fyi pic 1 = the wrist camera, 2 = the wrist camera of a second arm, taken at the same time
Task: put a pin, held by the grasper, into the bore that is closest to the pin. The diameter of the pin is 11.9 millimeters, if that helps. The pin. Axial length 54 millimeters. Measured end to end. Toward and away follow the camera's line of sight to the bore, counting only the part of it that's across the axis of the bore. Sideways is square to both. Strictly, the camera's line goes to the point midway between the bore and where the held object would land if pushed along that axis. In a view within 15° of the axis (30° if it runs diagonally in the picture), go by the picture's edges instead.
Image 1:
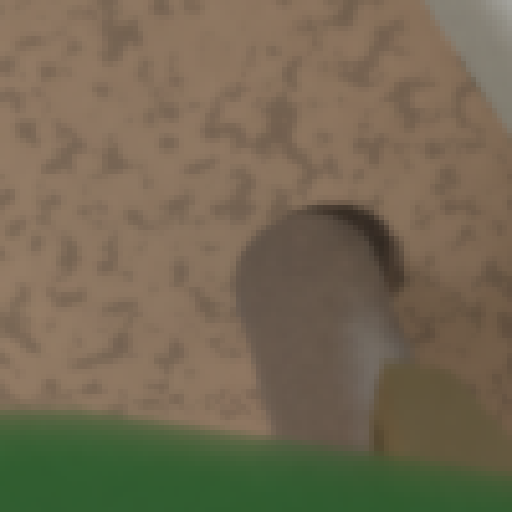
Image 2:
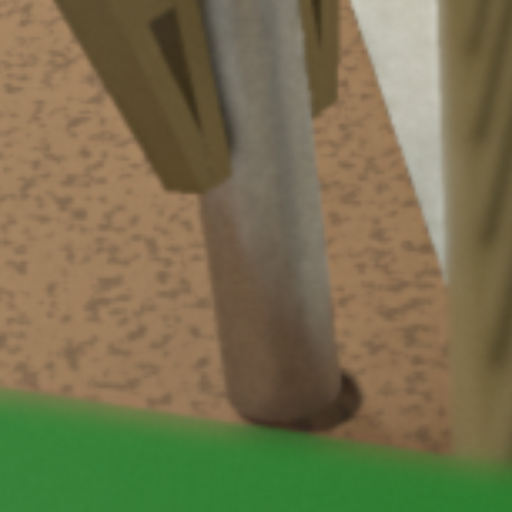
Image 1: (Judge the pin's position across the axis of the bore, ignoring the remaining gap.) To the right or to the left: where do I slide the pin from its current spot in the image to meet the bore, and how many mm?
To the right, 1.6 mm

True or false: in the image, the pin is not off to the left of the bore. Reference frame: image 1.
False

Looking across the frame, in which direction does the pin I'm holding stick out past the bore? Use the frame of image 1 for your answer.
To the left.

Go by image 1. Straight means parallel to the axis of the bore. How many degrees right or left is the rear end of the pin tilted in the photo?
3° left.

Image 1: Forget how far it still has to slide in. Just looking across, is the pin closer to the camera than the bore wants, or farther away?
closer

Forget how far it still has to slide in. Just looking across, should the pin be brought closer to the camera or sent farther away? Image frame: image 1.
farther away
